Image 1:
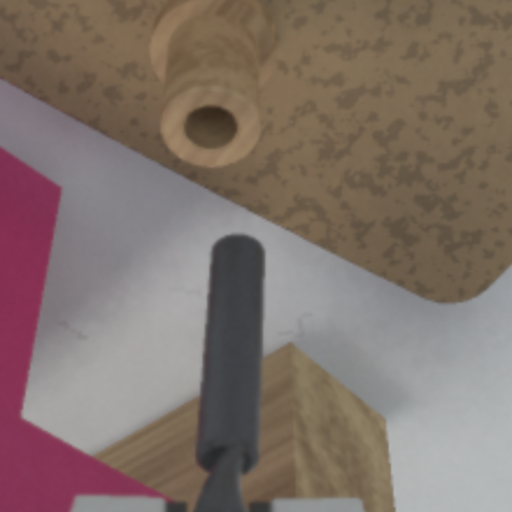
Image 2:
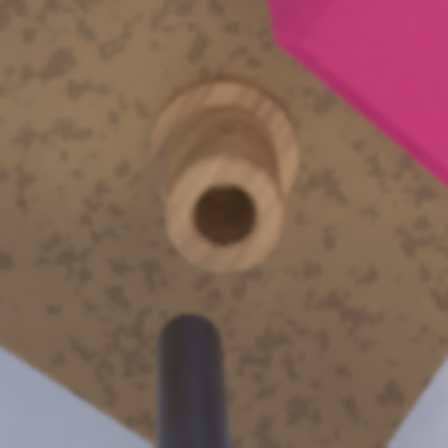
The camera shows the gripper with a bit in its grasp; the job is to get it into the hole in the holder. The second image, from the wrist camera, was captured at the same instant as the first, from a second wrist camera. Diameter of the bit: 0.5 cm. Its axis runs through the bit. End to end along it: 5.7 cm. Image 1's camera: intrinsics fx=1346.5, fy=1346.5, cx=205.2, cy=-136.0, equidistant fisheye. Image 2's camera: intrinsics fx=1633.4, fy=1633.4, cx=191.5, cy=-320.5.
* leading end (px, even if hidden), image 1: [238, 250]
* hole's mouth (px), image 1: [210, 129]
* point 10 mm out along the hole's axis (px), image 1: [208, 187]
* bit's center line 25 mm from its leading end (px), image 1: [227, 455]
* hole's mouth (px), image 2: [225, 216]
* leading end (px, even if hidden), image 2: [189, 342]
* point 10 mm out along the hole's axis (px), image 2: [226, 262]
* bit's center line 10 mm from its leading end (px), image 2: [192, 408]
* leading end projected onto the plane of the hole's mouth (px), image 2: [191, 232]
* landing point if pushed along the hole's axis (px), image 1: [238, 118]

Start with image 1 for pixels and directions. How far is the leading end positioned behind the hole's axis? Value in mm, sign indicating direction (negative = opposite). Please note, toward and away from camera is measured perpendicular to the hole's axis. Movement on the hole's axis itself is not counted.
-1.5

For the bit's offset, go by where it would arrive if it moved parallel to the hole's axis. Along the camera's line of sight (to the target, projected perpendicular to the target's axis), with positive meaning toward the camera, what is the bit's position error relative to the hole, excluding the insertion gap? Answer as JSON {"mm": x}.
{"mm": 1.5}

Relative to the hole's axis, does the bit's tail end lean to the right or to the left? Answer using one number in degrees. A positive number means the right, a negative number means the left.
-1.7

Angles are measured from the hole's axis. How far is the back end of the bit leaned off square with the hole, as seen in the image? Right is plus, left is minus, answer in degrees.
-1.7°

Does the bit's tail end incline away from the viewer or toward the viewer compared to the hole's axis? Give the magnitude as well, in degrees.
toward, 0.1°

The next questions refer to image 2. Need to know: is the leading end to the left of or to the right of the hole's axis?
left

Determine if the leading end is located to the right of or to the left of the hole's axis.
left
